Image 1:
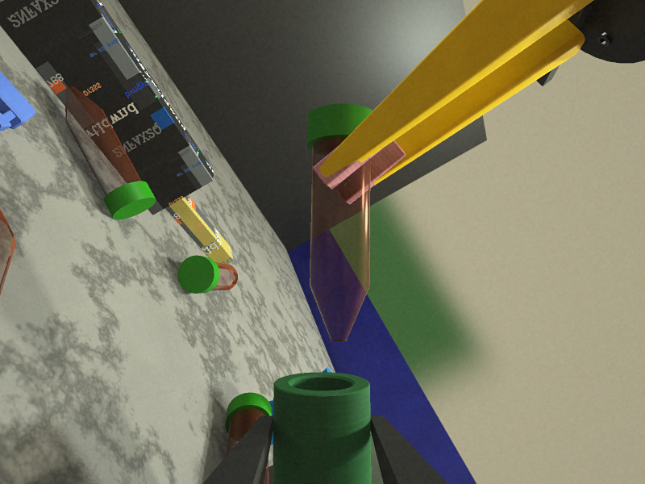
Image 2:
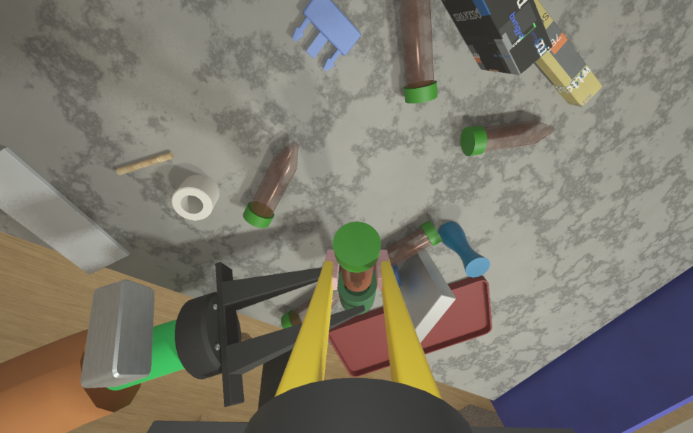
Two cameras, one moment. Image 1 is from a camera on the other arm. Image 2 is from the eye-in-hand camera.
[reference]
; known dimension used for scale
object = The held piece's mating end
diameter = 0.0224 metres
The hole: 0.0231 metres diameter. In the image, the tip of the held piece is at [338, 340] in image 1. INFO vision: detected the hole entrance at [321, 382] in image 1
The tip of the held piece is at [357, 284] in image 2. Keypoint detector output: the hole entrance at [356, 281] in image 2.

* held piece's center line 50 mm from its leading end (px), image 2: [357, 263]
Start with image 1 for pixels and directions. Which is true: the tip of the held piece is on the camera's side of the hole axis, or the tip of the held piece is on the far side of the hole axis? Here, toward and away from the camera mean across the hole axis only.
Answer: camera's side
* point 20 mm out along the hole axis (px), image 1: [321, 327]
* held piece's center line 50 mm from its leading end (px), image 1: [340, 207]
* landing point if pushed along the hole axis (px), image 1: [338, 383]
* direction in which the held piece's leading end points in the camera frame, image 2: [0.03, 0.47, 0.88]
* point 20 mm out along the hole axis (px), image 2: [356, 274]
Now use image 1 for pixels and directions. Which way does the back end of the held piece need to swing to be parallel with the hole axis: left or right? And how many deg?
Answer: left, 1°
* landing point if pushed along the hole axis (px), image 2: [357, 289]
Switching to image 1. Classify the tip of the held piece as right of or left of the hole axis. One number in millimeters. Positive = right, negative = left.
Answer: 6.3
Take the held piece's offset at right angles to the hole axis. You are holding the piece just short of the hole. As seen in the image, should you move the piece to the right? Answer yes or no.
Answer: No
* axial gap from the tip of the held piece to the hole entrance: 15.4 mm
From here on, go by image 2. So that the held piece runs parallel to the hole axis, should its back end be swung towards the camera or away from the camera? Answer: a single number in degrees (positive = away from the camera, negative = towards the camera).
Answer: 1
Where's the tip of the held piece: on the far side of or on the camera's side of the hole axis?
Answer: camera's side
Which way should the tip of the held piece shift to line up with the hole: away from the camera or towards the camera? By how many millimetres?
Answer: away, 6.5 mm
